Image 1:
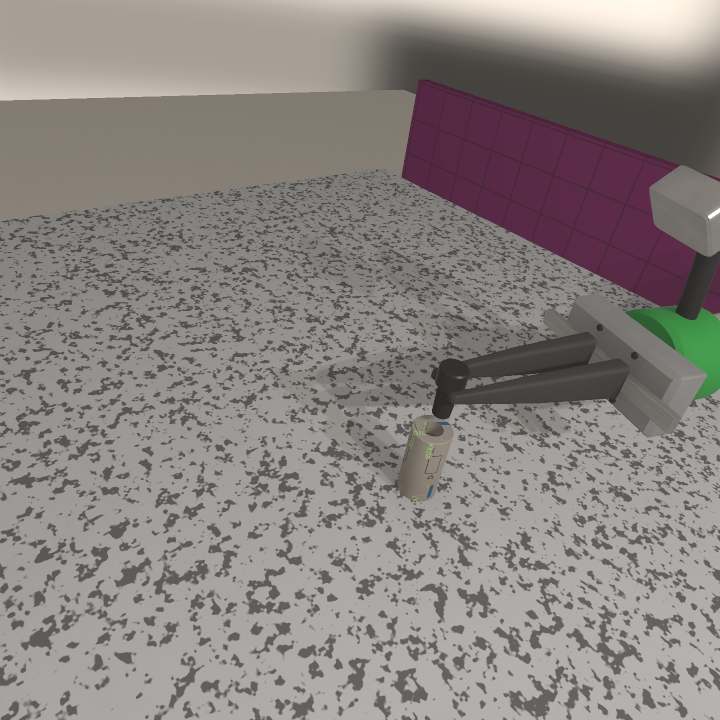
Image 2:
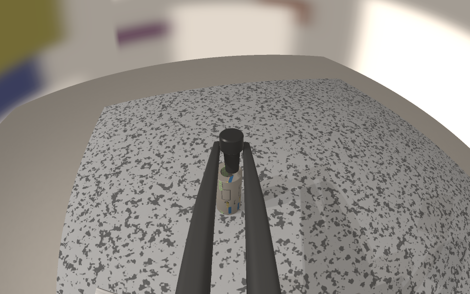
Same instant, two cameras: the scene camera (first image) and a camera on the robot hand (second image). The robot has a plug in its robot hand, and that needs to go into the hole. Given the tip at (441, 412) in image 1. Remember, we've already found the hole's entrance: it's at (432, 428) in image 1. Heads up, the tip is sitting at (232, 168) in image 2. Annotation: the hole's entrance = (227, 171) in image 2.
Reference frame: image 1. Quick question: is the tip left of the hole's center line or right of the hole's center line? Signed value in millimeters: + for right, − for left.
2.1

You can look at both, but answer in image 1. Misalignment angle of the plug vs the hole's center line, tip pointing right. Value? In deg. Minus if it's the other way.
-1

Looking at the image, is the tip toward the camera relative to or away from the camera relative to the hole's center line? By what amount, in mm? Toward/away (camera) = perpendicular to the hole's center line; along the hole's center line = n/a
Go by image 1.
6.6 mm away

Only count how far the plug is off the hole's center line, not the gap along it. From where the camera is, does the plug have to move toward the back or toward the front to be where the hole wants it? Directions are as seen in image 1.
front
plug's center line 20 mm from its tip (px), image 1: (448, 389)
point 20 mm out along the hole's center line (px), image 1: (439, 405)
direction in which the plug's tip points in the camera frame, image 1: [-0.14, 0.79, 0.60]
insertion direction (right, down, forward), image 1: [-0.13, 0.80, 0.58]
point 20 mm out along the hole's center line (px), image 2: (227, 155)
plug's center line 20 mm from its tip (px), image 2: (231, 151)
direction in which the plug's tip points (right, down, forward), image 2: [0.01, 0.78, 0.62]
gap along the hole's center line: 9.3 mm
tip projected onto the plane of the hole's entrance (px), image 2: (232, 176)
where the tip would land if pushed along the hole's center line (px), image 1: (437, 423)
